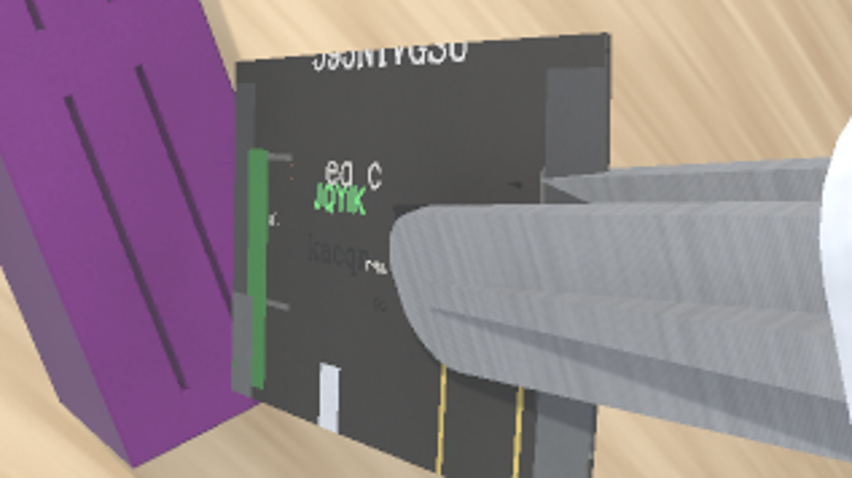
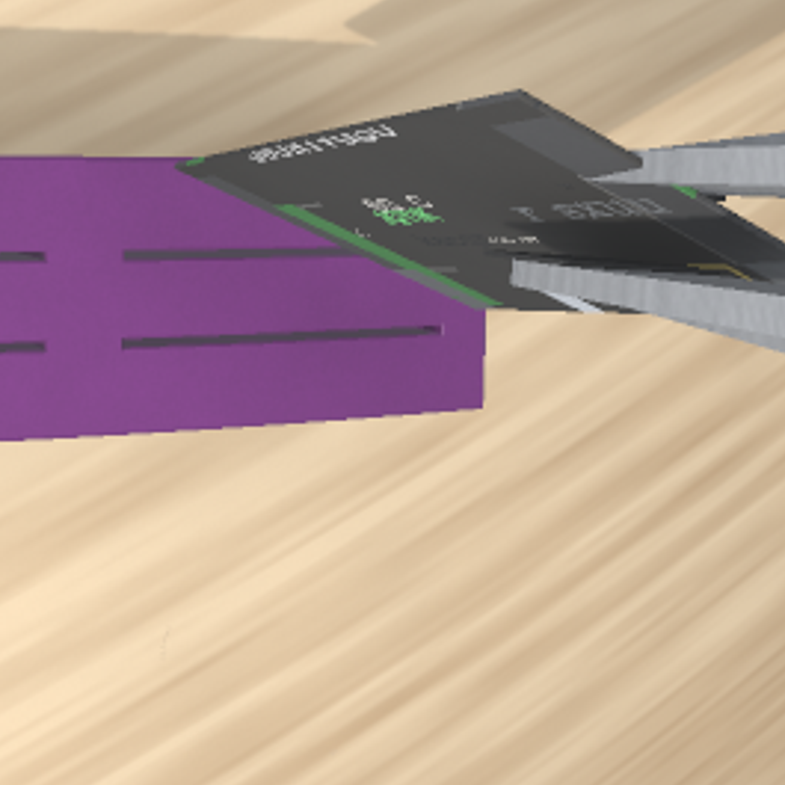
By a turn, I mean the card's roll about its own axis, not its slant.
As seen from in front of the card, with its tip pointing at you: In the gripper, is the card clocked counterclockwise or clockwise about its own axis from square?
Counterclockwise
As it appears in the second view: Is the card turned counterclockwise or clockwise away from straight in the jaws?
Clockwise
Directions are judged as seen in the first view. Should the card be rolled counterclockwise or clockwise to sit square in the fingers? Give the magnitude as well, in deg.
19° counterclockwise
